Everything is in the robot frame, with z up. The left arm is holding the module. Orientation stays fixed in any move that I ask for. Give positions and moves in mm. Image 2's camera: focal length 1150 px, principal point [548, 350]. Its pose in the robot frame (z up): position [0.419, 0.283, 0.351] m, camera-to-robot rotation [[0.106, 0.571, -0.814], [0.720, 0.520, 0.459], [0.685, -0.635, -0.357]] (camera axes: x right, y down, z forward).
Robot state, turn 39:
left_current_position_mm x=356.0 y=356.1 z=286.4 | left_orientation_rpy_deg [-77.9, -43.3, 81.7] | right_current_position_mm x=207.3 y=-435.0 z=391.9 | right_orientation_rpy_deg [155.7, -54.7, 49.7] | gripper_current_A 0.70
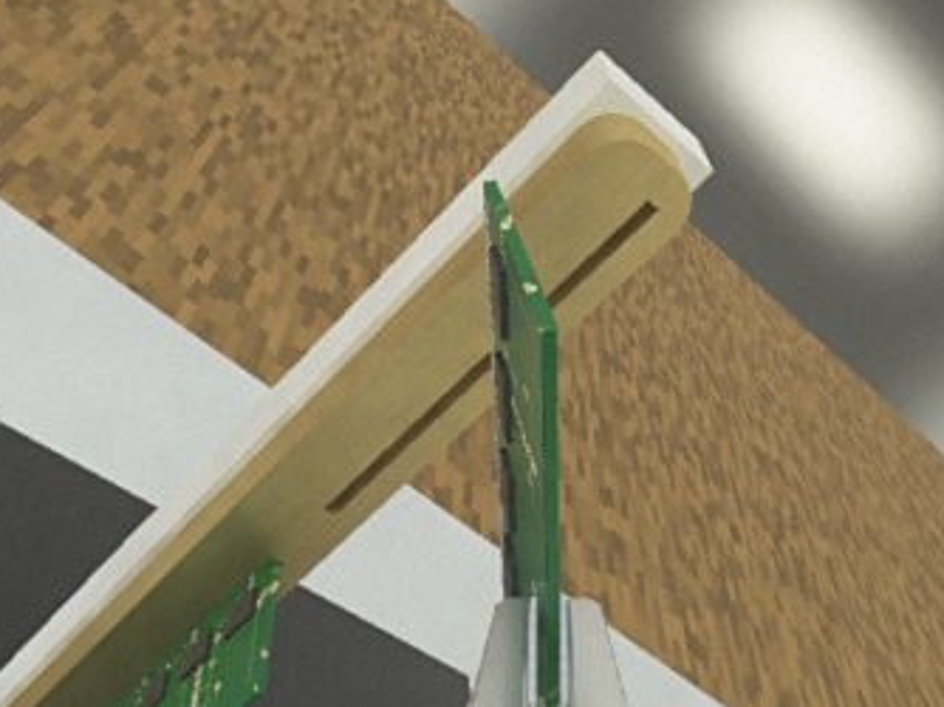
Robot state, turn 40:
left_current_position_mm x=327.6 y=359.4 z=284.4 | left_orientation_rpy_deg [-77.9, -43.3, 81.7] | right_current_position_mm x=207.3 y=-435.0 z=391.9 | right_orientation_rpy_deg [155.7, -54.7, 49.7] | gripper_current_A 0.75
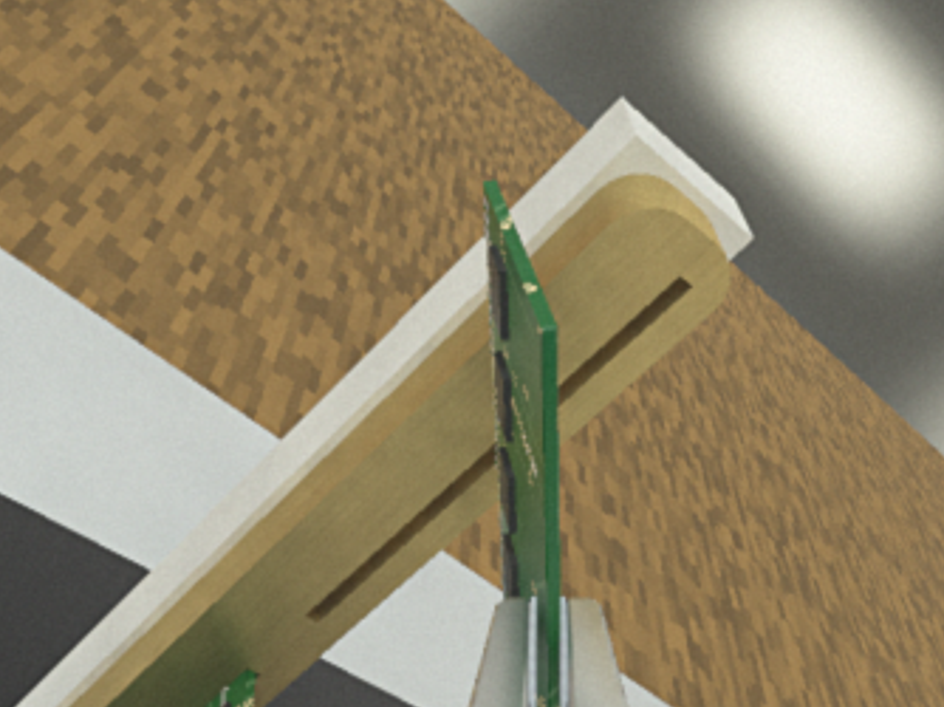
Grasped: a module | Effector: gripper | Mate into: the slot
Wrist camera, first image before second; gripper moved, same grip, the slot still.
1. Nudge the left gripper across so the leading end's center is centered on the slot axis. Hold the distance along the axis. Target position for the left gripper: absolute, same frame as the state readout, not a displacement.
x=327.6 y=362.8 z=277.3

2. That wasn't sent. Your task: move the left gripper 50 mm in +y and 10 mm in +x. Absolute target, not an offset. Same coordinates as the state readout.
x=337.6 y=409.4 z=284.4

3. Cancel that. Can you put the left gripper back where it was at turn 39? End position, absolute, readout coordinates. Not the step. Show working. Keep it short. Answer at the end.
Now at x=327.6 y=359.4 z=284.4
Move by x=28.4 y=-3.3 z=2.0
x: 327.6 + 28.4 = 356.0
y: 359.4 - 3.3 = 356.1
z: 284.4 + 2.0 = 286.4
Answer: x=356.0 y=356.1 z=286.4

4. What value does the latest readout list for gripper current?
0.75 A
